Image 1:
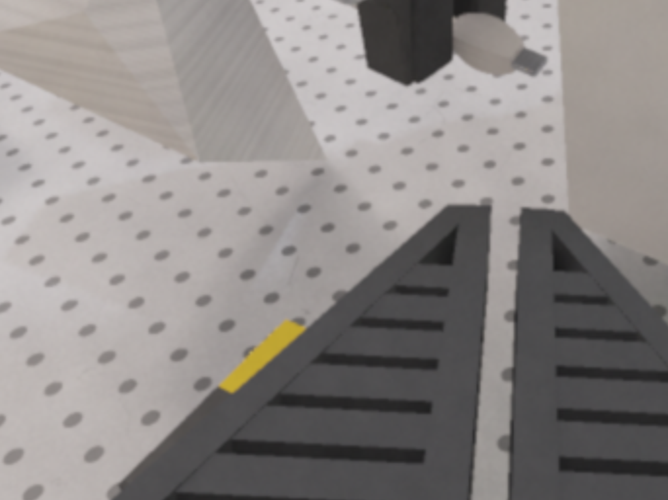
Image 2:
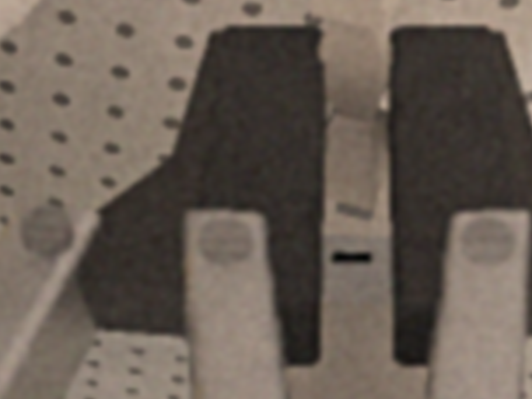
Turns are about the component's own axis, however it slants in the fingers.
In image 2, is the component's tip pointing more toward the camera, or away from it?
away

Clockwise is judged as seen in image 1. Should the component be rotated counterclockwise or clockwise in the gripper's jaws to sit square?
clockwise

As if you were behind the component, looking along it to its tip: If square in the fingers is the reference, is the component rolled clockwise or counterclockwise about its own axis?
clockwise

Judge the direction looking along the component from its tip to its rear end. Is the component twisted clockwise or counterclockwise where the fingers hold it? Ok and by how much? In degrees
counterclockwise, 18 degrees
